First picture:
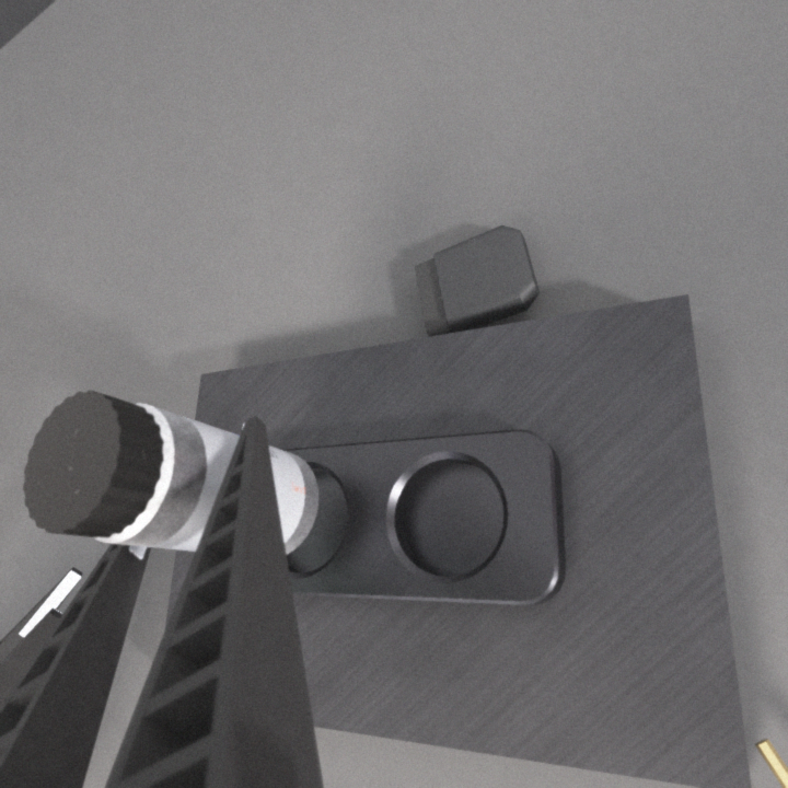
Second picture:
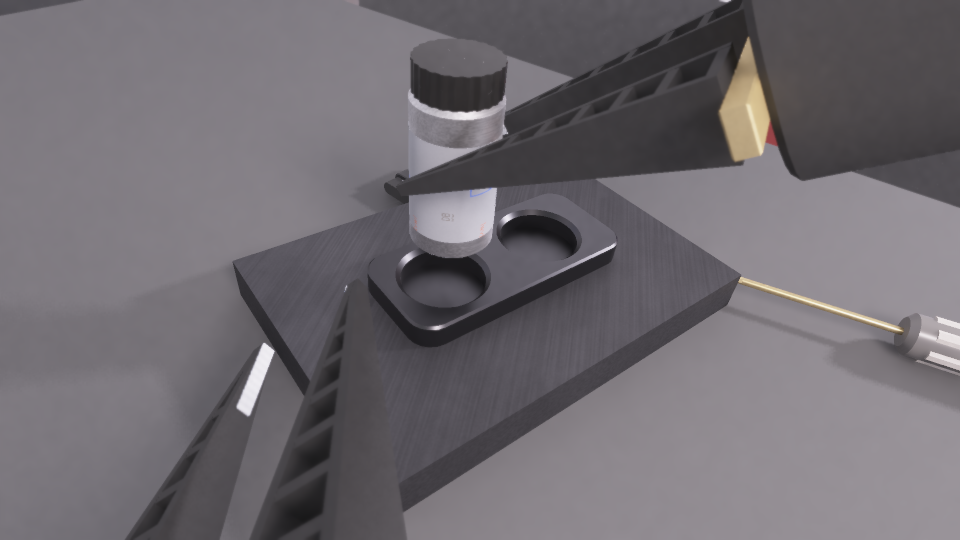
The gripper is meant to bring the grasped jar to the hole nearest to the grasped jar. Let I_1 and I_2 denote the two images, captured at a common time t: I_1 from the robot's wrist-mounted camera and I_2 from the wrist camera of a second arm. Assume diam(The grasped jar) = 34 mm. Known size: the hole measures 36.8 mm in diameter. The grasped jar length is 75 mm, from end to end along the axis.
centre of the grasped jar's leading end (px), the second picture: (450, 234)
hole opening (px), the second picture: (443, 274)
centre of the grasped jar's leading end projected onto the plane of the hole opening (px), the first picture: (309, 512)
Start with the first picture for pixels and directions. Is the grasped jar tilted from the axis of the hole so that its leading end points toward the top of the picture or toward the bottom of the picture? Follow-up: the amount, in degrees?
1 deg up
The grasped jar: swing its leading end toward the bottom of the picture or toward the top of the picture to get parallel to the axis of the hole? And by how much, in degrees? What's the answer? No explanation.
1 deg down
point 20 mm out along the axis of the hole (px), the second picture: (445, 236)
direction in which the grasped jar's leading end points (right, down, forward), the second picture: [-0.07, 0.76, 0.65]
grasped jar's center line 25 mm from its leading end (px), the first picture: (225, 493)
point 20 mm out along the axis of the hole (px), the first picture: (264, 510)
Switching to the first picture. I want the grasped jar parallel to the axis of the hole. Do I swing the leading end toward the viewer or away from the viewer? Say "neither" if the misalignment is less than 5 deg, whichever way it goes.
neither
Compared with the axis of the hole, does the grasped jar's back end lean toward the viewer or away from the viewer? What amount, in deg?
1 deg away
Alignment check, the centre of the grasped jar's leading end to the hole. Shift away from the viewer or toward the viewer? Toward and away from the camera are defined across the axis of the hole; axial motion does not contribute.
away
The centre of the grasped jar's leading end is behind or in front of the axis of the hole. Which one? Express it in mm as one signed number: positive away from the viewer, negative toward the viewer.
-3.7
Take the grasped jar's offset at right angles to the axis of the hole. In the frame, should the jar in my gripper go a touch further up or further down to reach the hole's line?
down
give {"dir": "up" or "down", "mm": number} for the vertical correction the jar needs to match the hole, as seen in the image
{"dir": "down", "mm": 2.9}
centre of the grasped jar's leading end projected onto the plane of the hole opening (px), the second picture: (448, 268)
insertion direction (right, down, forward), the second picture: [-0.08, 0.77, 0.63]
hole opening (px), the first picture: (299, 518)
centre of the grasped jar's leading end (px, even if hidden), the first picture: (278, 504)
